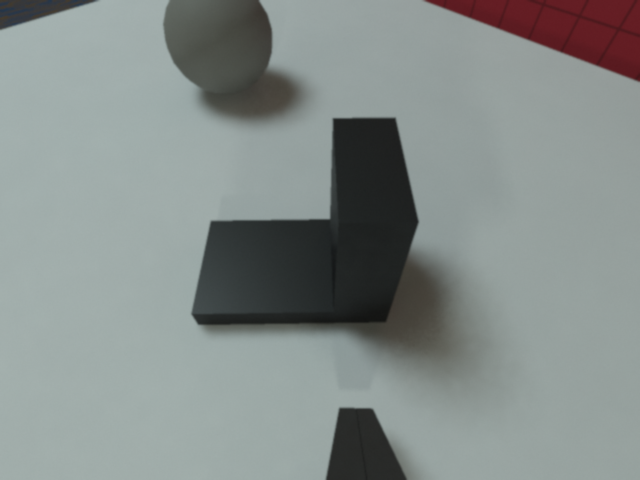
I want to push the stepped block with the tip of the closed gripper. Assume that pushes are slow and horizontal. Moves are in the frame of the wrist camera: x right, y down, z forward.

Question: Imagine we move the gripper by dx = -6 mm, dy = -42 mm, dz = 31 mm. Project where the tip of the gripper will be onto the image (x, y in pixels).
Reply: (334, 280)

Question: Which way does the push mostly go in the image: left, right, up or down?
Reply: up

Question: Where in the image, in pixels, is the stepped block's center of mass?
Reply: (331, 241)

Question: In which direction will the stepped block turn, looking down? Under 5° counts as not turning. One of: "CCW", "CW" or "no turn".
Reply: no turn

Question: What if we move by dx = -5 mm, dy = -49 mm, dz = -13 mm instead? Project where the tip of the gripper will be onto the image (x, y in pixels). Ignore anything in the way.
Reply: (342, 270)

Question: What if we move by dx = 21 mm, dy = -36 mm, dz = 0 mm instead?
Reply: (420, 308)
